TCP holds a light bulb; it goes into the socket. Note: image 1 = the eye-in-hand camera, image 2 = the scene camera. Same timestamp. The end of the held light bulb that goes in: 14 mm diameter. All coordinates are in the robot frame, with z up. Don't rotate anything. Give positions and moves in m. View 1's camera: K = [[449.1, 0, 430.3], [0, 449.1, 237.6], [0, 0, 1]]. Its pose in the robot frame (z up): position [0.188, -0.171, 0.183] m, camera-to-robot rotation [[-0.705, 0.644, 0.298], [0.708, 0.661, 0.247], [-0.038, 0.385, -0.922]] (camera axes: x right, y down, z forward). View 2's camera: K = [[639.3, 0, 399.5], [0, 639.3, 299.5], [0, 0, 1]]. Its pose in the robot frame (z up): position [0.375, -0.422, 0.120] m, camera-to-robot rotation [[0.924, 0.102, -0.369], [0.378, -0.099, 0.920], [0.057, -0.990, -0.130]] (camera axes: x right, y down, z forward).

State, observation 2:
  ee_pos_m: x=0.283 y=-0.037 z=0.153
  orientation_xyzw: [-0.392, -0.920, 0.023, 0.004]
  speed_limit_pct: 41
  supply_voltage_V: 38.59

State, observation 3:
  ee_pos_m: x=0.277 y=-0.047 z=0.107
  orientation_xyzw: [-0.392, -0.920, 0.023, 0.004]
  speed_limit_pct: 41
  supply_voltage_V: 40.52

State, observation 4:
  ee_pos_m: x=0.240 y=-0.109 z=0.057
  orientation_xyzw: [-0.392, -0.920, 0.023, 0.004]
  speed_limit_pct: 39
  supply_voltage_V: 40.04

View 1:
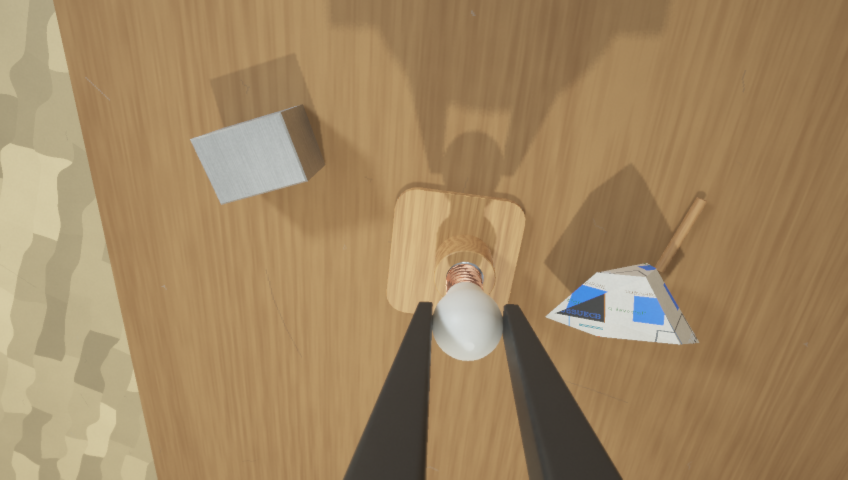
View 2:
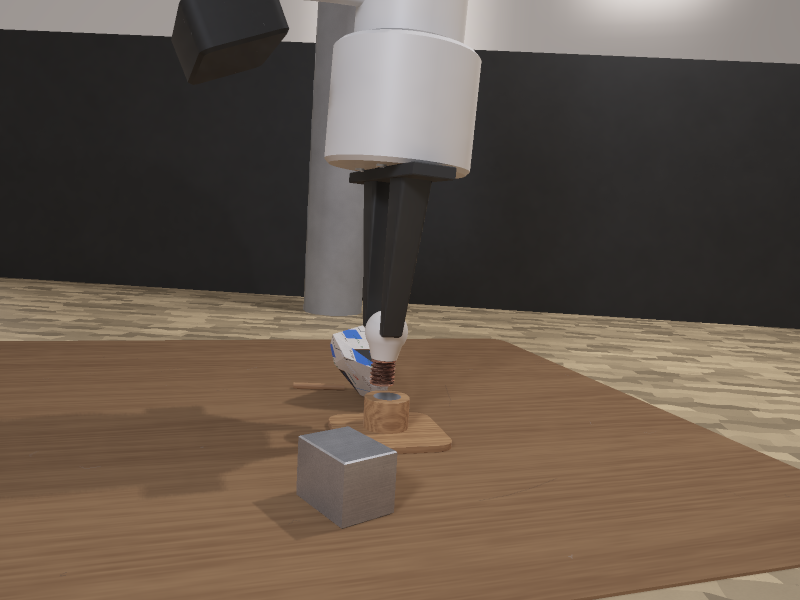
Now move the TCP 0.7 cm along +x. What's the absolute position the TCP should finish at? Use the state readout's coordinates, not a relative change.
x=0.247 y=-0.109 z=0.057

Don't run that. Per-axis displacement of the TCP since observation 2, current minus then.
x=-0.043 y=-0.072 z=-0.096
